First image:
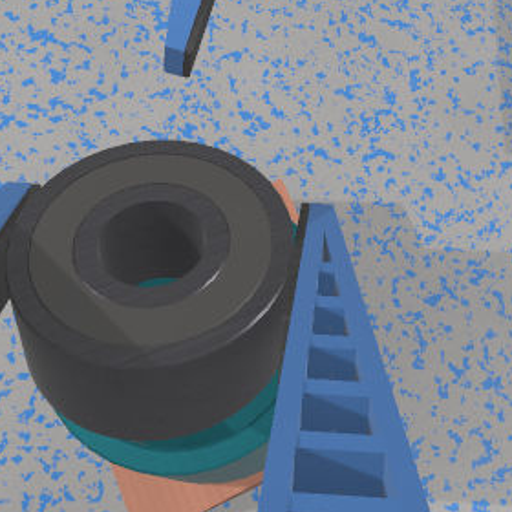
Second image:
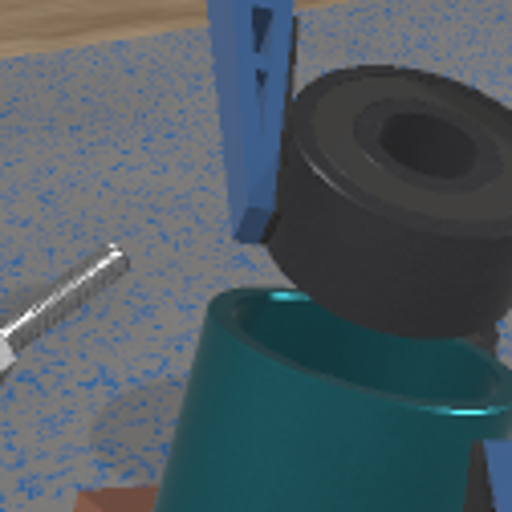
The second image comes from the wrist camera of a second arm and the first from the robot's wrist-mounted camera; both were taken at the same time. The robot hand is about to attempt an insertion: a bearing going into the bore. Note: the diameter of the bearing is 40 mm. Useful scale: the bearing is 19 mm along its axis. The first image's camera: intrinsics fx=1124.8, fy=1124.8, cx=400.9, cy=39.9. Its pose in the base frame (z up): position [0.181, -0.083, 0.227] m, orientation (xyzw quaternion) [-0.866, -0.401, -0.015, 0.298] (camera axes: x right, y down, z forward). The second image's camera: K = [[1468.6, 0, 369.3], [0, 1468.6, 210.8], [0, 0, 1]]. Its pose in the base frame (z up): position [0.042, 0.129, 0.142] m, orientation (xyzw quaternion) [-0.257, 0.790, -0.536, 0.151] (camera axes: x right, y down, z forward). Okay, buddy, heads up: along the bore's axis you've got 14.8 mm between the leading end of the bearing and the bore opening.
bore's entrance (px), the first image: [182, 318]
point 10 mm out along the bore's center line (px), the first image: [170, 307]

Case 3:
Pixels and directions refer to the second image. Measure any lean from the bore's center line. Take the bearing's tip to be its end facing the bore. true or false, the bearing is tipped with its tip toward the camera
false

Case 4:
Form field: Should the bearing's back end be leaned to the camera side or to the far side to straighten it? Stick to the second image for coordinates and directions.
The back end should be leaned 25° to the far side.

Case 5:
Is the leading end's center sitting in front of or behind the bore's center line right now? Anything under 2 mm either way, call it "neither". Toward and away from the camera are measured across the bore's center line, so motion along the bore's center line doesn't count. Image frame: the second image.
behind

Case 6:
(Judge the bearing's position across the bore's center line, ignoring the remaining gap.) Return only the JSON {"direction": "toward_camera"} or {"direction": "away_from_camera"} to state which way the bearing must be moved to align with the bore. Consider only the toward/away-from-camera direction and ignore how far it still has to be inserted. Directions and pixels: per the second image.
{"direction": "toward_camera"}
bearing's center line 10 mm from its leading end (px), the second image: [411, 192]
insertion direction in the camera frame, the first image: [0.00, 0.40, 0.92]
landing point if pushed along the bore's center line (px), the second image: [365, 338]
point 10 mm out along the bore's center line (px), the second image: [385, 280]
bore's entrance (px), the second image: [366, 343]
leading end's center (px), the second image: [392, 245]
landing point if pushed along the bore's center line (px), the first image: [178, 334]

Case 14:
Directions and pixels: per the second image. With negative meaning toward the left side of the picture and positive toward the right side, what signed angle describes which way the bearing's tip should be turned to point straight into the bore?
+3°

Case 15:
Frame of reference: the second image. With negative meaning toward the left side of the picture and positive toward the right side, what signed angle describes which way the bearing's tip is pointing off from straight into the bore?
-3°
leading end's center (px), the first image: [160, 318]
